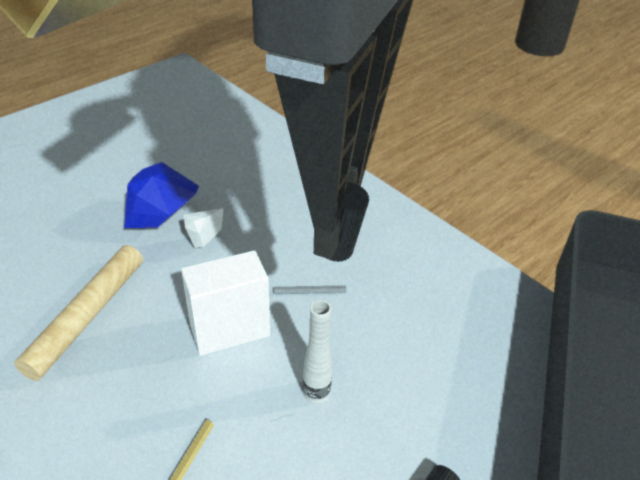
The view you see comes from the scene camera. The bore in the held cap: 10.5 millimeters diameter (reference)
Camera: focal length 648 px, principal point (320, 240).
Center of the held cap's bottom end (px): (335, 247)

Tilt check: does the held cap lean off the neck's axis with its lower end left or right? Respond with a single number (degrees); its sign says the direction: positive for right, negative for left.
-8

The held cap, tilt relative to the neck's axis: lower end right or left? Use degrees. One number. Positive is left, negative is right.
8
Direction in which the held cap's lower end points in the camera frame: [-0.16, 0.65, 0.74]

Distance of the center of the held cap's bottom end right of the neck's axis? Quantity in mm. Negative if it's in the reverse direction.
5

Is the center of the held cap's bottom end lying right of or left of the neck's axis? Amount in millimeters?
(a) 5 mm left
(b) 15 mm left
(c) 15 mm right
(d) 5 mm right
d

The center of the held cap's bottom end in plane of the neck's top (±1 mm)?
No

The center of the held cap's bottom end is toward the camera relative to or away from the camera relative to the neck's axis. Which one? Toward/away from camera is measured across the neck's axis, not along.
Toward
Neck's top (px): (320, 307)
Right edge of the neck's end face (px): (331, 308)

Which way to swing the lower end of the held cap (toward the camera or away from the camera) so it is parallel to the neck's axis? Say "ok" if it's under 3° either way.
Toward
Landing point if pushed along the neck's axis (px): (331, 310)
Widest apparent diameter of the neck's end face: 21 px
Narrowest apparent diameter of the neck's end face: 16 px
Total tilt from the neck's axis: 9°
